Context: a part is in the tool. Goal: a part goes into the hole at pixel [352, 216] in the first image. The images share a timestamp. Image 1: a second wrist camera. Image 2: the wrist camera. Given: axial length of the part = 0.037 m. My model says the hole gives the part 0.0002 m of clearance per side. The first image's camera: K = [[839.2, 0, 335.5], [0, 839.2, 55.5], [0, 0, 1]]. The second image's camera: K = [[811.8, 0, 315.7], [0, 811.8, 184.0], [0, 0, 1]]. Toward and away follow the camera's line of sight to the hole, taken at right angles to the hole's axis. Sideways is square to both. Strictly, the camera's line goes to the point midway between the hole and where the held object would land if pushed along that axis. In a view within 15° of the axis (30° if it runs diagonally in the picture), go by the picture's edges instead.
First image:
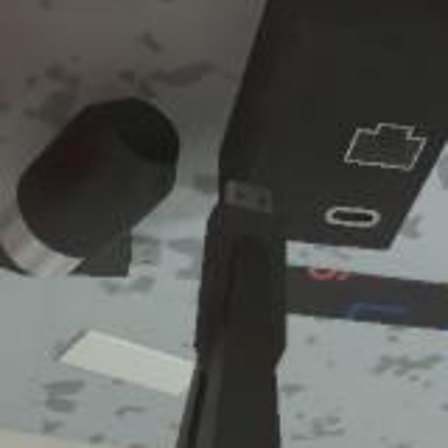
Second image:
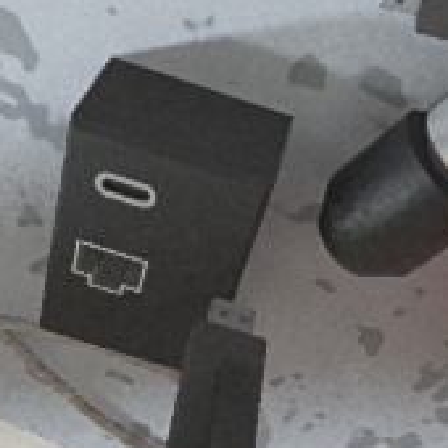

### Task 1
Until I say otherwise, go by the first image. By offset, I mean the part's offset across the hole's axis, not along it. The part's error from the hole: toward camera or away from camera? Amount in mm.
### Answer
Toward camera, 19.8 mm.

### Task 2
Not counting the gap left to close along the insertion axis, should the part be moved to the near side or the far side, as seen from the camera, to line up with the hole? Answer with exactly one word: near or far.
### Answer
far

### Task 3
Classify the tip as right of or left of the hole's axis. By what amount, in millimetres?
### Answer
left, 18.3 mm

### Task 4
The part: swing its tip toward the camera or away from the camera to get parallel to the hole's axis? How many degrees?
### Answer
toward, 3 deg
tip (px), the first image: [248, 189]
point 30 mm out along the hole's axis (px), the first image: [376, 356]
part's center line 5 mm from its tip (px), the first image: [247, 210]
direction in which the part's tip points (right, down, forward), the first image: [-0.04, -0.60, 0.80]
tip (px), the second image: [233, 307]
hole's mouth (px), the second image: [125, 190]
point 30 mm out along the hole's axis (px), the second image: [61, 312]
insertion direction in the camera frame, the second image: [0.12, -0.58, 0.81]
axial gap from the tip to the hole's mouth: 7.2 mm
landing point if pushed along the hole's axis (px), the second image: [241, 279]
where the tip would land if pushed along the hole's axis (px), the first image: [247, 159]
